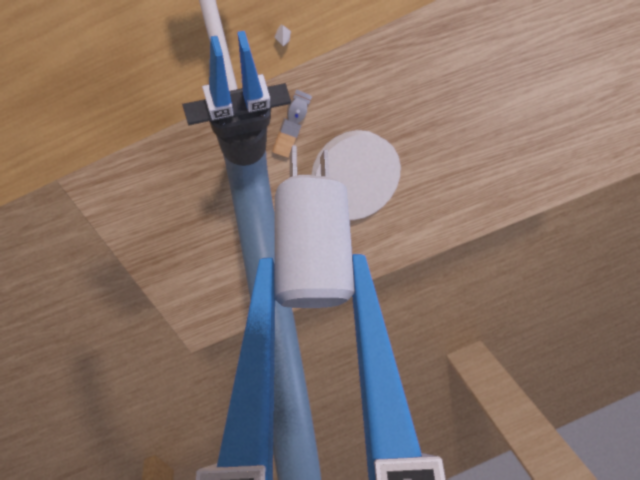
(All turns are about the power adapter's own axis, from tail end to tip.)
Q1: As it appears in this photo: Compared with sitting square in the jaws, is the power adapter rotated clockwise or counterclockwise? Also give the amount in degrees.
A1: clockwise, 15 degrees
